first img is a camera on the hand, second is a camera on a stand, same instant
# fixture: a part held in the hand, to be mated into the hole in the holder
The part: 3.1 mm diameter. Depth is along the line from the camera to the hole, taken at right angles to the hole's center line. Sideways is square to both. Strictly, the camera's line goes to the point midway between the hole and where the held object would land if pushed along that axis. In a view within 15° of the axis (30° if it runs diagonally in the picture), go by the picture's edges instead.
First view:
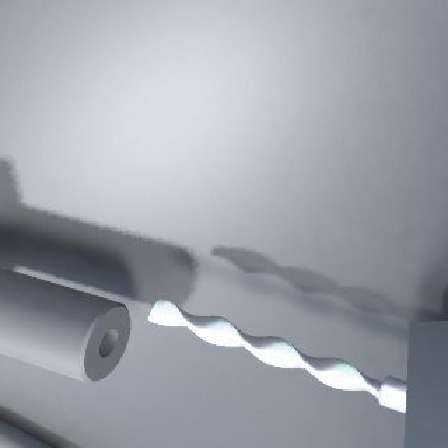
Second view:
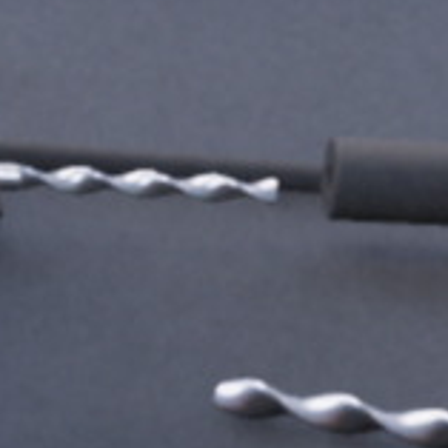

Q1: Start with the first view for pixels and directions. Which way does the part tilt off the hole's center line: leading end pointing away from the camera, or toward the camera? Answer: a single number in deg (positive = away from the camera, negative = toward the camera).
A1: -4
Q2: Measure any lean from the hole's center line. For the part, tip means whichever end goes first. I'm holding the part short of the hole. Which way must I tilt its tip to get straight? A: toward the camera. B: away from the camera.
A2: B
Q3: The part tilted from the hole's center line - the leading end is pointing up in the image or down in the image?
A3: up
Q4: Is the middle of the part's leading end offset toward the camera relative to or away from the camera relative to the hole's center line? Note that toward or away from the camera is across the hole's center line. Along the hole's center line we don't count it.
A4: toward
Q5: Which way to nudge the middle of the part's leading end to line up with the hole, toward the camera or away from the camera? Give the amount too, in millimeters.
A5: away, 5.4 mm
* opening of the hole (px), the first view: (108, 343)
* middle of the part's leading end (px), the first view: (155, 308)
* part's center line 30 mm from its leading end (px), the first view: (386, 390)
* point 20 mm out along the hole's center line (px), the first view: (246, 387)
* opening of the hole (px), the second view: (328, 178)
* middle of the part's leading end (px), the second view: (274, 192)
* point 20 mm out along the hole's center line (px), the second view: (162, 170)
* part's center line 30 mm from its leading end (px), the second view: (16, 178)
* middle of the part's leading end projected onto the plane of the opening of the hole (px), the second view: (340, 196)
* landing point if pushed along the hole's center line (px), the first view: (104, 293)
